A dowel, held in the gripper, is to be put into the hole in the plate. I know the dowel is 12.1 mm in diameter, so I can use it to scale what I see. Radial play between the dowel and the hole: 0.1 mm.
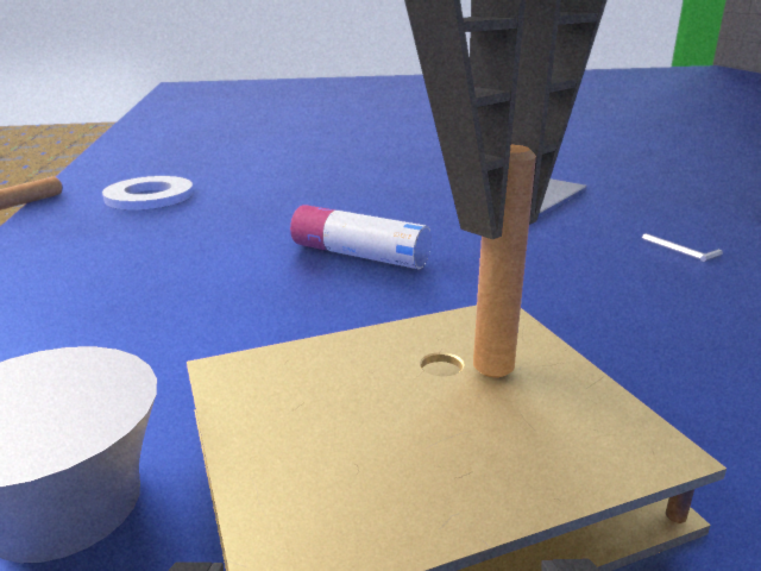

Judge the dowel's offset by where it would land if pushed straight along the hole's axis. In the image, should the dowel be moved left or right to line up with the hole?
Left
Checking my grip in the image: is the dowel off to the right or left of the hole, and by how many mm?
Right, 15.2 mm
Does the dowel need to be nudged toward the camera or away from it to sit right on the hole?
Away from it
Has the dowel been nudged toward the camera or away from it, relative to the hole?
Toward it
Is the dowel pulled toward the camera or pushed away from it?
pulled
